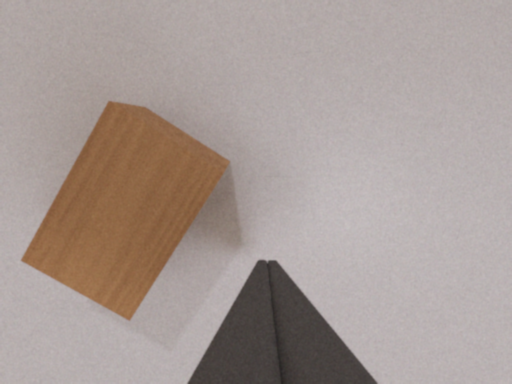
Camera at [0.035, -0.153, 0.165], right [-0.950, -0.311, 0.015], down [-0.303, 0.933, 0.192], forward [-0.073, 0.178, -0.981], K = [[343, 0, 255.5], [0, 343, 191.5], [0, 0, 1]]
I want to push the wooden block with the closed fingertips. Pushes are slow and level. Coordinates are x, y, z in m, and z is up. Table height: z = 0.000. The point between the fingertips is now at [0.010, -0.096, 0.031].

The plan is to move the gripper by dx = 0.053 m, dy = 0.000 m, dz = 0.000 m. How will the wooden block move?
It slides, and turns clockwise by about 10° (seen from above).

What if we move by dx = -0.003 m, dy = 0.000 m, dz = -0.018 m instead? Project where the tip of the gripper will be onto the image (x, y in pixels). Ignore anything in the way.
[271, 262]

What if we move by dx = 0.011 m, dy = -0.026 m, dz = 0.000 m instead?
[260, 210]
